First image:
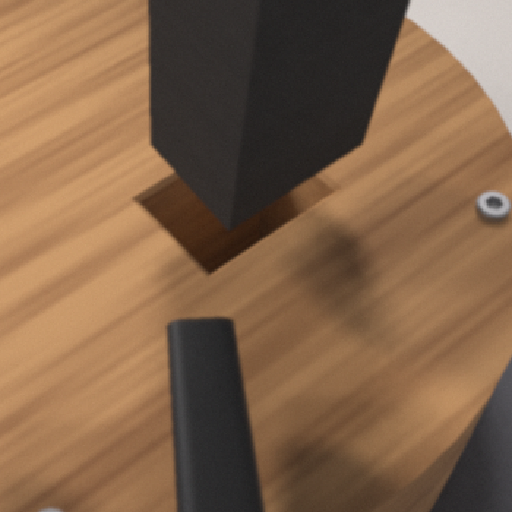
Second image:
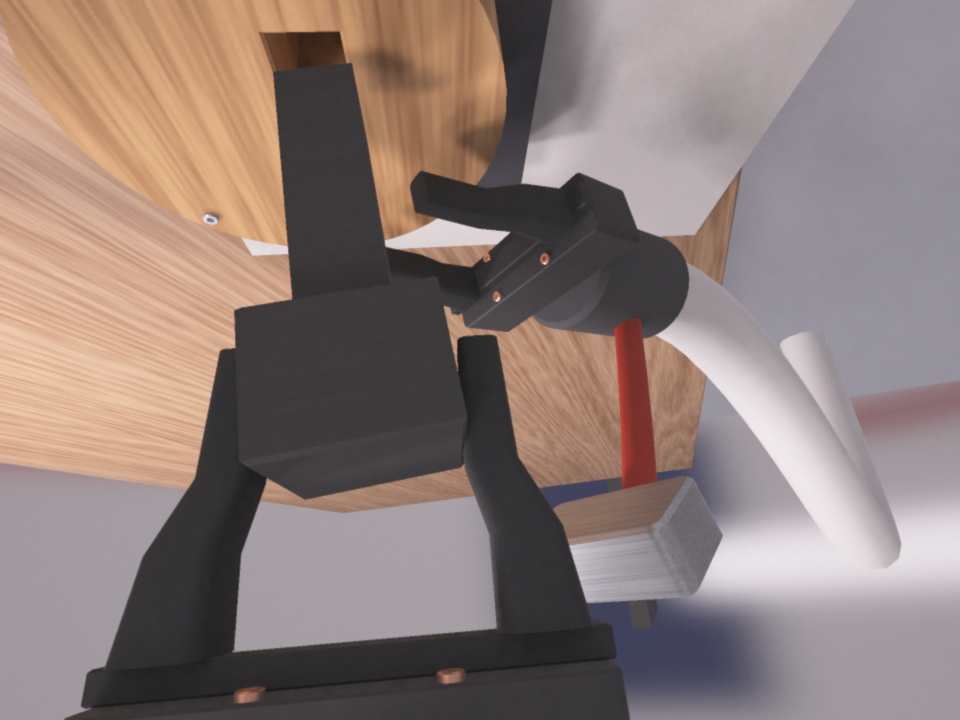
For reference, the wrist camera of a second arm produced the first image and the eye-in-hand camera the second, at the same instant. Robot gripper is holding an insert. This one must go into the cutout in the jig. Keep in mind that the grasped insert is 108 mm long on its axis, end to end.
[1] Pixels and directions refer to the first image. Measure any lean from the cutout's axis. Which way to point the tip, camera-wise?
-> Toward the camera.
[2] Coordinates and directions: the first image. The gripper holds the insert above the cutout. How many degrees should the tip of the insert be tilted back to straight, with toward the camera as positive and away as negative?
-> +6°
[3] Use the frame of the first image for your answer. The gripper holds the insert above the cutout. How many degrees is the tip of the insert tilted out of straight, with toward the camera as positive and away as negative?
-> -6°
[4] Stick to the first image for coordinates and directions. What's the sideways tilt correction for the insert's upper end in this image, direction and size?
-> Left, 5°
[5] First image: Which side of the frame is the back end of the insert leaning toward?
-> Right
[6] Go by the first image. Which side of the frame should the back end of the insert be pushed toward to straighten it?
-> Left
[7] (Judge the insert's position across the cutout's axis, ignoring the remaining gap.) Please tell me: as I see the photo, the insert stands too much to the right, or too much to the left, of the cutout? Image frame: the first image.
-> Too much to the right
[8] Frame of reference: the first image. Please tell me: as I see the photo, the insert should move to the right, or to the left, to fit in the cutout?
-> To the left
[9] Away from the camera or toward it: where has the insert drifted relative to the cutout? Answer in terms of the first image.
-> Toward it
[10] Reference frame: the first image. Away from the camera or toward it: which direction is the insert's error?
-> Toward the camera.
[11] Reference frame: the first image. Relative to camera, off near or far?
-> Near
